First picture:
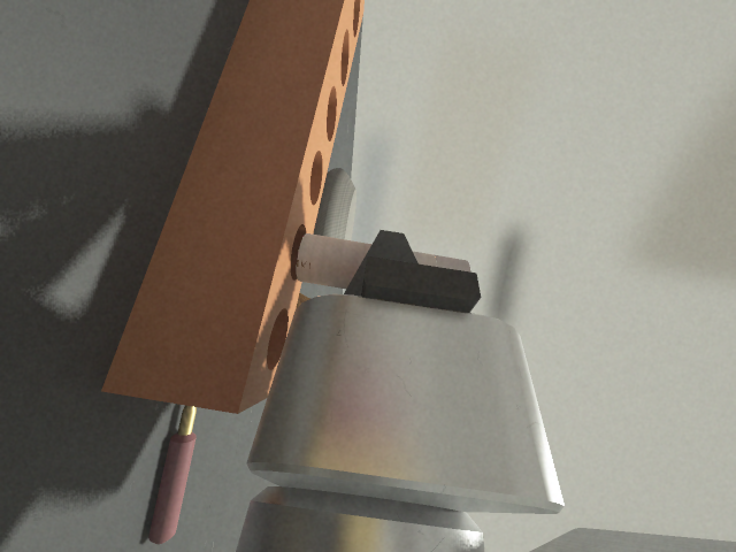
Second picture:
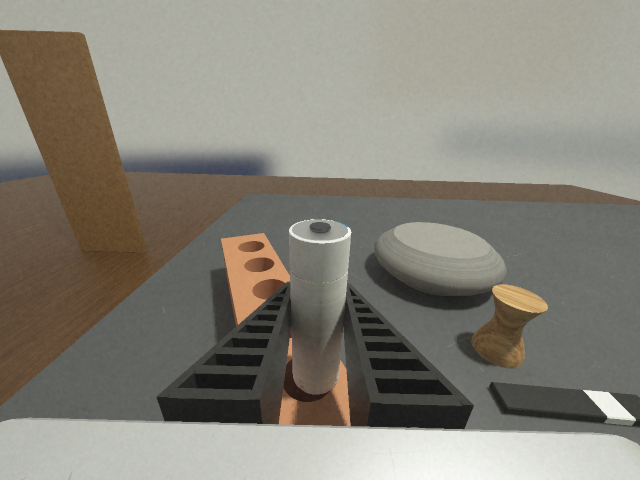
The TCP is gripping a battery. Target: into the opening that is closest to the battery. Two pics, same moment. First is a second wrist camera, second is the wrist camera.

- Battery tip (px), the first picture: [302, 257]
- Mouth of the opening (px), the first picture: [299, 252]
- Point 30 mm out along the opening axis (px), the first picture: [369, 264]
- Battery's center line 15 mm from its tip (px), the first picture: [337, 263]
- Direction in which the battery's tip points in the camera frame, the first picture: [-0.99, -0.17, -0.01]
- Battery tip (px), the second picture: [316, 372]
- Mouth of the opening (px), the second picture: [308, 375]
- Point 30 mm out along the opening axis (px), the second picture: [308, 324]
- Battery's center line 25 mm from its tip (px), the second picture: [317, 330]
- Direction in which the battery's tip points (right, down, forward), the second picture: [-0.03, 0.91, 0.41]
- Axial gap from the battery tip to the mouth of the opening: 1 mm
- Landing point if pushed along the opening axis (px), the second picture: [315, 374]
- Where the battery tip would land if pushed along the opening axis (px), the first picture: [300, 256]
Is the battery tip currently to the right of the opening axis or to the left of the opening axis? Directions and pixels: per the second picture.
Right
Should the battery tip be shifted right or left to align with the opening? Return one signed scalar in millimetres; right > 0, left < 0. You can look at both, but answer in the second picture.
-4
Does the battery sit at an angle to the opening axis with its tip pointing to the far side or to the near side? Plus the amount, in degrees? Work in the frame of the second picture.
0.0°
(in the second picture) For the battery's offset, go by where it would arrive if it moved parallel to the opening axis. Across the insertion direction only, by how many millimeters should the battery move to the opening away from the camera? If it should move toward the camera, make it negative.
-1 mm
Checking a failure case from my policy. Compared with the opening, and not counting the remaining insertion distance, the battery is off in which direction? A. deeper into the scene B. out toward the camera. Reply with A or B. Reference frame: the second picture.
A
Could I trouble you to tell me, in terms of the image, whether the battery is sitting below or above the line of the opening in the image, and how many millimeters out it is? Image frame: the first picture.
Below, 2 mm
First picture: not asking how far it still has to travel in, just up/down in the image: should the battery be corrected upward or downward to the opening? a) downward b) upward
b
